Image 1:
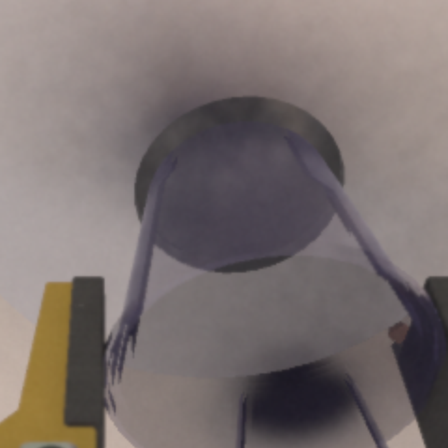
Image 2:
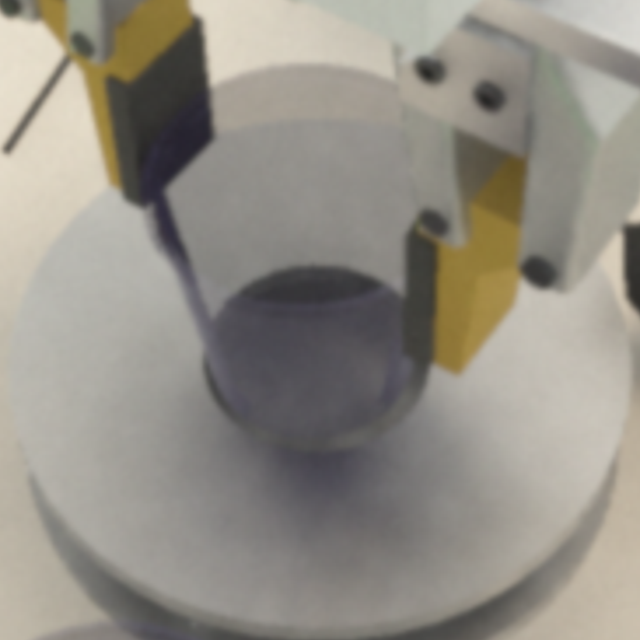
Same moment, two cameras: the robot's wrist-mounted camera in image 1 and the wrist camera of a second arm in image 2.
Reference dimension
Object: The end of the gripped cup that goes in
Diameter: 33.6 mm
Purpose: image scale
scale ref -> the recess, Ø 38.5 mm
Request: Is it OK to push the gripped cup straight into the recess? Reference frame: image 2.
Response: Yes. It's lined up and straight, so push it straight in.
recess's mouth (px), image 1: [238, 192]
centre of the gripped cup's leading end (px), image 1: [238, 203]
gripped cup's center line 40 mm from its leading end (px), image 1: [267, 362]
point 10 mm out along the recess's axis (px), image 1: [244, 225]
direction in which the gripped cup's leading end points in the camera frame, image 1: [-0.02, -0.70, 0.71]
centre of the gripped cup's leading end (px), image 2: [311, 353]
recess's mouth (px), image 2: [316, 353]
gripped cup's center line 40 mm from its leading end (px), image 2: [304, 196]
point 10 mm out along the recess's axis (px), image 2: [314, 317]
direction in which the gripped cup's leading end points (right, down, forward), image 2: [0.07, 0.70, 0.71]
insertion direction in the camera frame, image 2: [0.07, 0.71, 0.70]
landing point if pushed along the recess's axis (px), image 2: [311, 358]
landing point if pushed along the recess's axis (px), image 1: [237, 198]

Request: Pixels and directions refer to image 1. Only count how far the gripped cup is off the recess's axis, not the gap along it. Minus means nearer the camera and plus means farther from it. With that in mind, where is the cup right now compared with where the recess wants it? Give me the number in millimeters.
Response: +1.2 mm

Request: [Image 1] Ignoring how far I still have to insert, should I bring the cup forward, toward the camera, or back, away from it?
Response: I should bring it forward.
